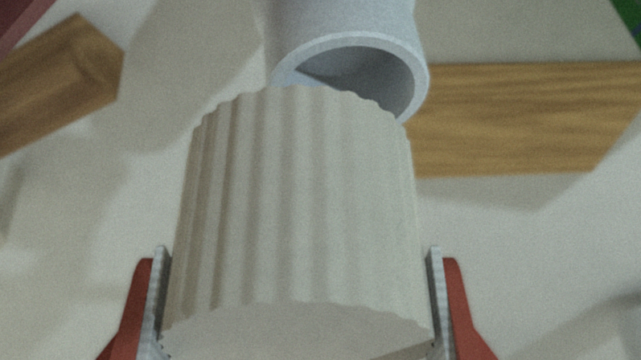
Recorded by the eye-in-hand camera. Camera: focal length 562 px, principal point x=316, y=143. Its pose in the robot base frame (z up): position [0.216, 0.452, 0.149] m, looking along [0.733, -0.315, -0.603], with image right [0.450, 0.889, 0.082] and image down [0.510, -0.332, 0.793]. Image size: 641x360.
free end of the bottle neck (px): x=348, y=96
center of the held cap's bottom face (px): x=300, y=157
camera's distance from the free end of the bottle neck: 10.6 cm
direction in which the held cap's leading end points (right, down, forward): [-0.01, -0.81, 0.59]
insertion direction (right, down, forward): [-0.08, -0.79, 0.60]
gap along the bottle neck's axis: 14.9 mm
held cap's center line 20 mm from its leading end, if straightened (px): x=309, y=267
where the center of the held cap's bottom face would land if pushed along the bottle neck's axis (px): x=295, y=92
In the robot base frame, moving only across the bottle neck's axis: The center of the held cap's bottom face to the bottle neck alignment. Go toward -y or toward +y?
+y
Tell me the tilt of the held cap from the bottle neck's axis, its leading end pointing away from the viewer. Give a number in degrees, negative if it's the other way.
-1
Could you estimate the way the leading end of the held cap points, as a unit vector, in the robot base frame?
[0.02, 0.08, -1.00]
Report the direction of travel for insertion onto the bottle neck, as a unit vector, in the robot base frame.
[0.00, 0.00, -1.00]
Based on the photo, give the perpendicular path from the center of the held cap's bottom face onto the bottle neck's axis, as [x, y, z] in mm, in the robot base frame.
[6.2, 8.0, 0.0]
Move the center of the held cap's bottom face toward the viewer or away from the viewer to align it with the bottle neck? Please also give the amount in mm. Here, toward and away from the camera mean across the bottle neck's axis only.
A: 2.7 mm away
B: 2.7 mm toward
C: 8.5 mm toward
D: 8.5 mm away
A
